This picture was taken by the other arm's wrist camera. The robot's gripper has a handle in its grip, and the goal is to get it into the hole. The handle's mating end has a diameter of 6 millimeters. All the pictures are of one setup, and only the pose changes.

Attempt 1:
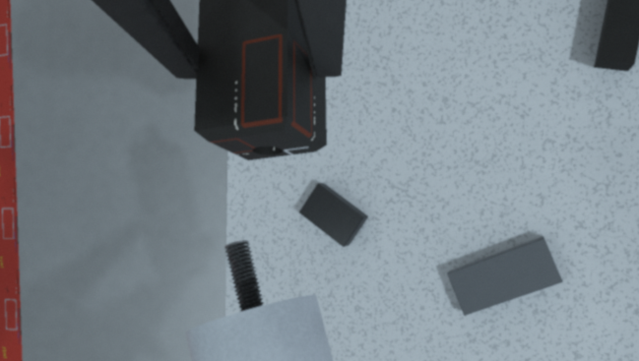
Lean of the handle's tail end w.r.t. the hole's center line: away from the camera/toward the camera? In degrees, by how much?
Toward, 5°

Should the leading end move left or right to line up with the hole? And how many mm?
Right, 6.8 mm
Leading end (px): (236, 243)
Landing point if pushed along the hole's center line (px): (238, 156)

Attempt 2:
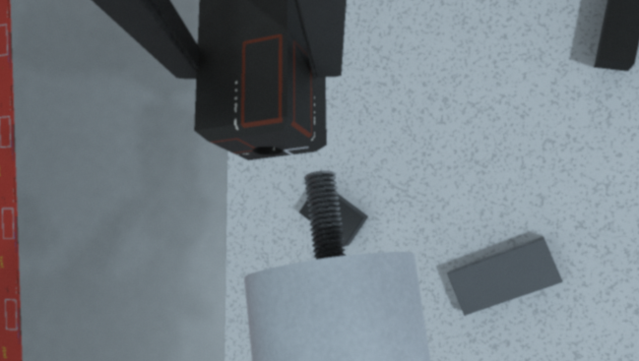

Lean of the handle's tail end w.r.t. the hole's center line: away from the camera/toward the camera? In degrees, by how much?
Toward, 2°

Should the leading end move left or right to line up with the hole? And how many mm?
Left, 10.7 mm
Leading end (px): (319, 175)
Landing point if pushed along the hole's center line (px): (318, 106)

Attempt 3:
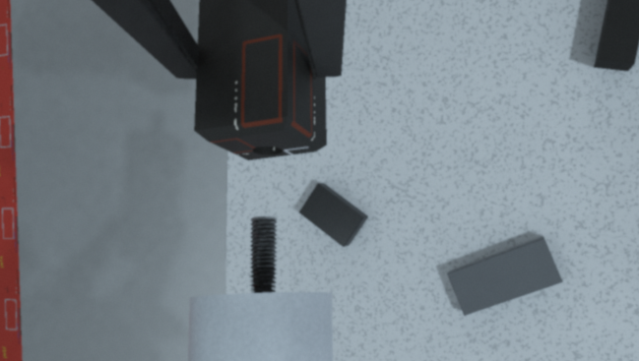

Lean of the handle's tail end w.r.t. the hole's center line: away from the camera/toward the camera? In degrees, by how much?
Toward, 1°

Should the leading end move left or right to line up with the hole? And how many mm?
Right, 0.7 mm
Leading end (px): (263, 218)
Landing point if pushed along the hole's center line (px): (264, 145)

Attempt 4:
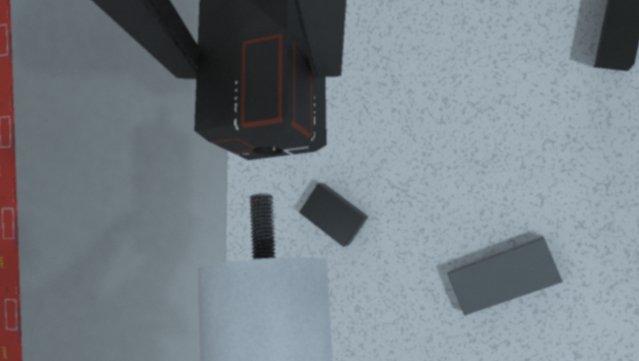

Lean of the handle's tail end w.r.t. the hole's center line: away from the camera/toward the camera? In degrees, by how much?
Toward, 1°

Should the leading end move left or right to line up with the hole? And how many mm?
Right, 1.3 mm
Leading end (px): (261, 195)
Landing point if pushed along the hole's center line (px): (261, 156)

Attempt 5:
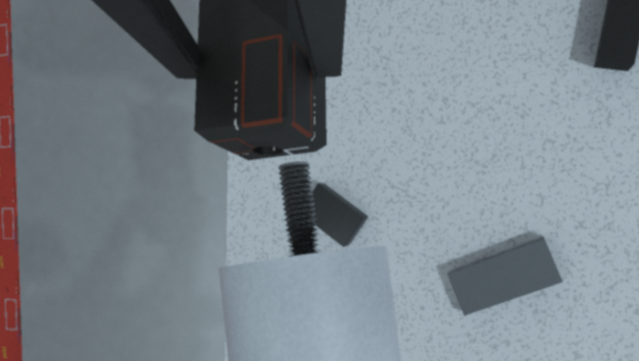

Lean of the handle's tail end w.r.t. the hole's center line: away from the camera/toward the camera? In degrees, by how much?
Away, 4°

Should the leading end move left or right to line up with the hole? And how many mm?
Left, 5.4 mm
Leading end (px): (293, 164)
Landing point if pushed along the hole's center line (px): (293, 107)

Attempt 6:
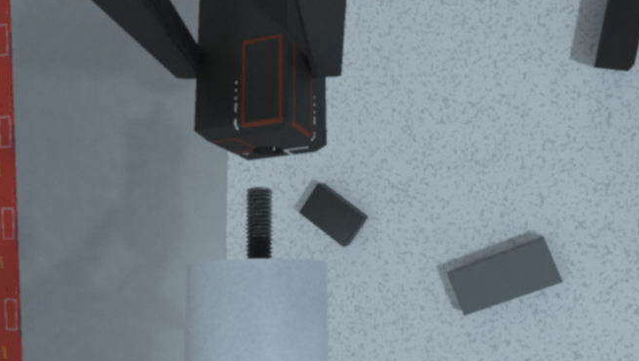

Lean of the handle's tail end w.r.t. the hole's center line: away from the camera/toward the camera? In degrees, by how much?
0°

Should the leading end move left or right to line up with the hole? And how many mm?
Right, 1.7 mm
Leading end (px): (259, 189)
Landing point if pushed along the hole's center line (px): (260, 145)

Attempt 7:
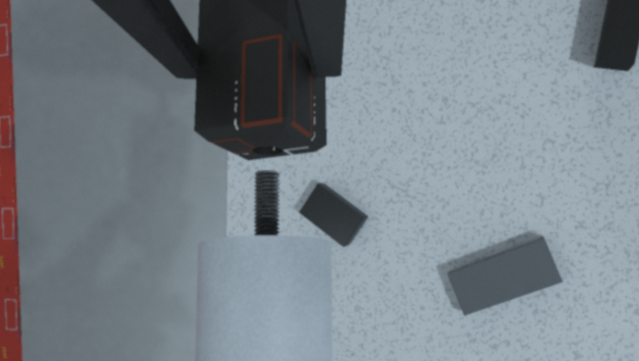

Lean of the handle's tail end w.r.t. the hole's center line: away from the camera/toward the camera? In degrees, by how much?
0°

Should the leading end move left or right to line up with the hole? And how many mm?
0.0 mm
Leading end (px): (267, 172)
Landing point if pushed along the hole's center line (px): (267, 150)
